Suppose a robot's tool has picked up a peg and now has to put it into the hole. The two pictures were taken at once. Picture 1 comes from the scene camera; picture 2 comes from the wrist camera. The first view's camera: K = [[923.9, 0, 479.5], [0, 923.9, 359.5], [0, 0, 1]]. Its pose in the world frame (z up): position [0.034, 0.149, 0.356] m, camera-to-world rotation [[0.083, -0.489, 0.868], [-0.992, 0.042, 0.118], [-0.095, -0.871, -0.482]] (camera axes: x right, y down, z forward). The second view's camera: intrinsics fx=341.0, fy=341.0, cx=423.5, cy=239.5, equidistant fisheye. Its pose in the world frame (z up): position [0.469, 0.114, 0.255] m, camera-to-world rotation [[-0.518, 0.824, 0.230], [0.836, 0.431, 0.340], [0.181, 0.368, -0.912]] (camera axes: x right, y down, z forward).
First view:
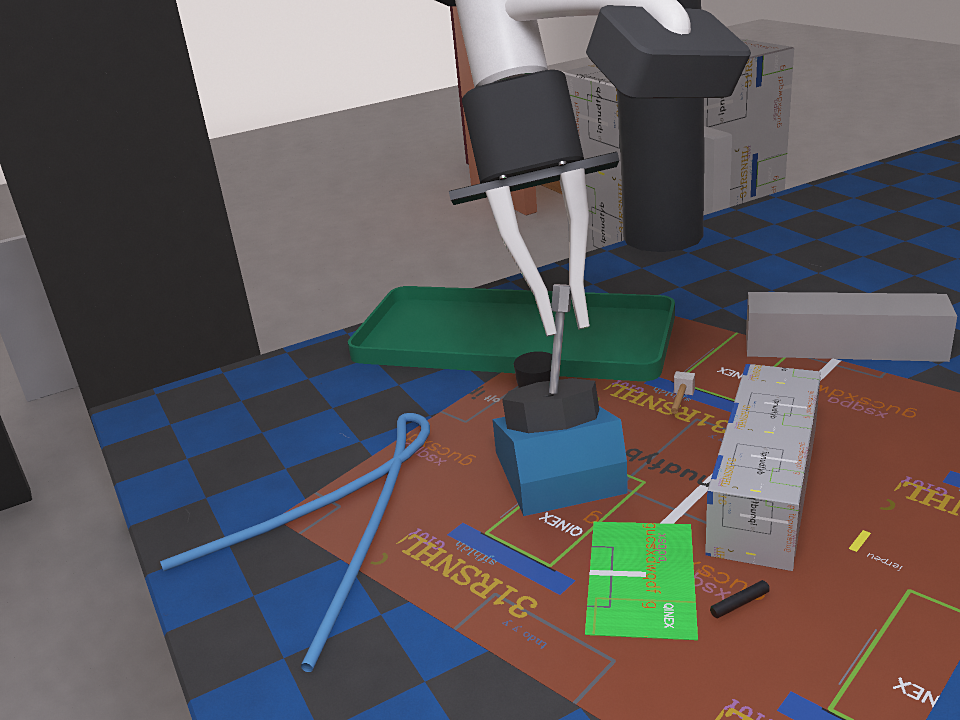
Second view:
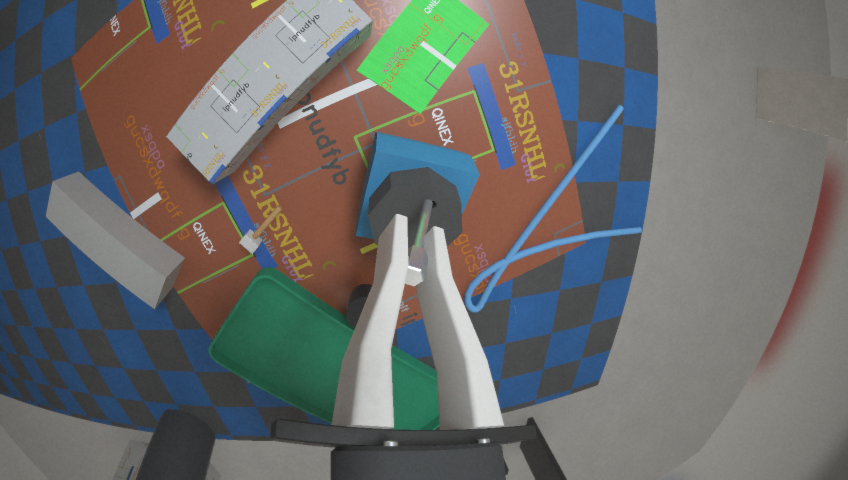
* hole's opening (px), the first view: (548, 395)
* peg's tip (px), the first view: (553, 392)
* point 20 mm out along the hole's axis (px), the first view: (543, 362)
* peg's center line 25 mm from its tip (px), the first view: (557, 350)
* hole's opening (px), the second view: (431, 205)
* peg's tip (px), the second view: (427, 203)
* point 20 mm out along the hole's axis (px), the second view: (435, 227)
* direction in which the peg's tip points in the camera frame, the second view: [0.12, -0.56, 0.82]
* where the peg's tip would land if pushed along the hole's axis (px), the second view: (427, 201)
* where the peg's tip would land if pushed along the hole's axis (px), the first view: (553, 395)
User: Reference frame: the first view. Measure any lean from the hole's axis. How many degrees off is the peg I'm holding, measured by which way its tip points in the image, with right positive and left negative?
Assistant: -13.5°
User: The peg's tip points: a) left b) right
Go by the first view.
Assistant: a
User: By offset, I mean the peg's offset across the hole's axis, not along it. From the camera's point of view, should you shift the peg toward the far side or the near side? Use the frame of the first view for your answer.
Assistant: The far side
